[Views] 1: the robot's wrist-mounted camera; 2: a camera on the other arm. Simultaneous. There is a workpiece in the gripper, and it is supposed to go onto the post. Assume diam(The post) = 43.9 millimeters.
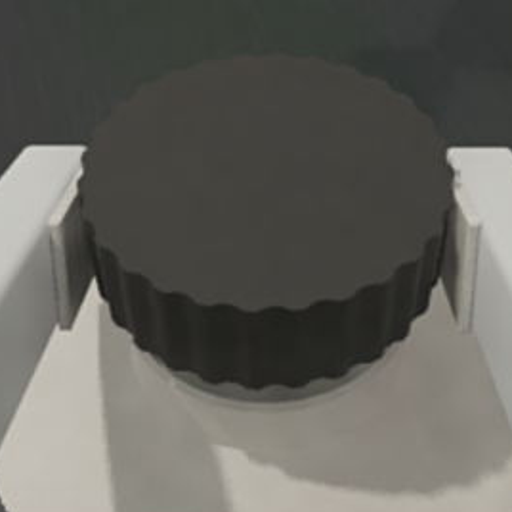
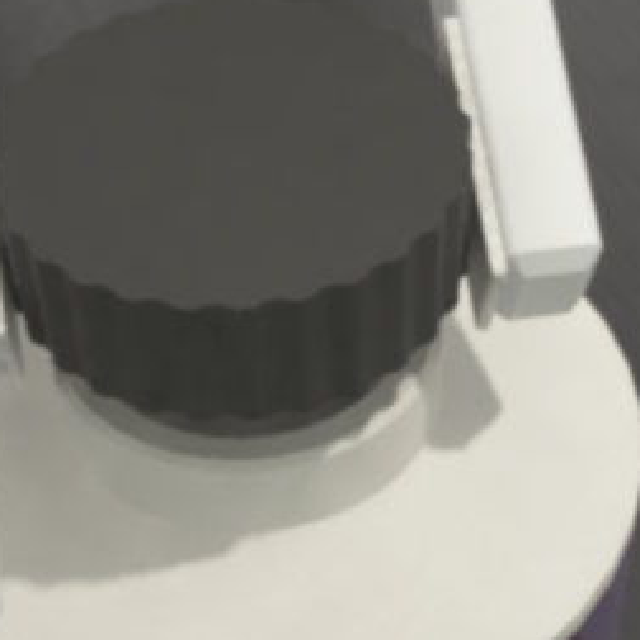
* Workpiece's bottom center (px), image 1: x=267, y=244
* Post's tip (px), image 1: x=268, y=282
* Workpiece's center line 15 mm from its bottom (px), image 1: x=266, y=165
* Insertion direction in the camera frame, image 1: [-0.01, 0.71, 0.70]
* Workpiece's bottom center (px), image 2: x=239, y=252
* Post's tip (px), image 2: x=245, y=317
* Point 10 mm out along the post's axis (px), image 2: x=239, y=250
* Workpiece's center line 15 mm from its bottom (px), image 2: x=229, y=141
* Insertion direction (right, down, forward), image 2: [0.00, 0.62, 0.79]
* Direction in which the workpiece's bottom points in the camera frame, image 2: [0.00, 0.62, 0.79]
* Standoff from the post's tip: 9.1 mm
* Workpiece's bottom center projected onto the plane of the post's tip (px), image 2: x=244, y=313
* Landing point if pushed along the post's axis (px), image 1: x=268, y=285

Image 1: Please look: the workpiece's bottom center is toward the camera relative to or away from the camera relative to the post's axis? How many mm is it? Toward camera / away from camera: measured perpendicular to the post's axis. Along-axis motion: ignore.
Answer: Toward, 0.6 mm

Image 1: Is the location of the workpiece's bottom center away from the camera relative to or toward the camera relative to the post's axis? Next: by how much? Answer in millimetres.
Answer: Toward, 0.6 mm
